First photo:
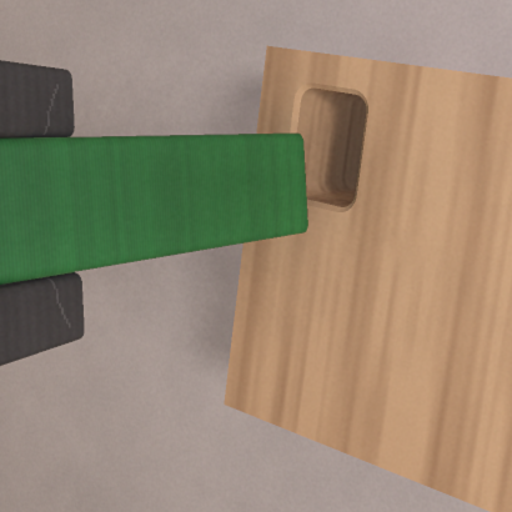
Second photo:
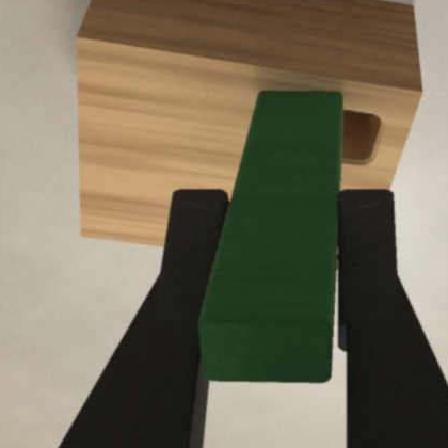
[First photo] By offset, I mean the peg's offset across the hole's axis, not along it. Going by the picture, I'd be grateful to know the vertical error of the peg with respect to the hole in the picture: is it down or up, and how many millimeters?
Down, 5.8 mm

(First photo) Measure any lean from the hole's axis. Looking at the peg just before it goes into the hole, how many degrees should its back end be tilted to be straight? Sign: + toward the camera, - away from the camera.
+14°

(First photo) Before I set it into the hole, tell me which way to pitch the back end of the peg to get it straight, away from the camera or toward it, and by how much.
Toward the camera by 14°

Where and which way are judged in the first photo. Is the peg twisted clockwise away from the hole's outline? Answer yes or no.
No

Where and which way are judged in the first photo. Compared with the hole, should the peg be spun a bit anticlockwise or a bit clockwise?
clockwise

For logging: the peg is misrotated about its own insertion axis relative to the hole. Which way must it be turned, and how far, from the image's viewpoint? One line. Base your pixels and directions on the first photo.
clockwise 11 degrees

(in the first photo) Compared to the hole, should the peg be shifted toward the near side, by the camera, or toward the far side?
Toward the near side, 7.0 mm.
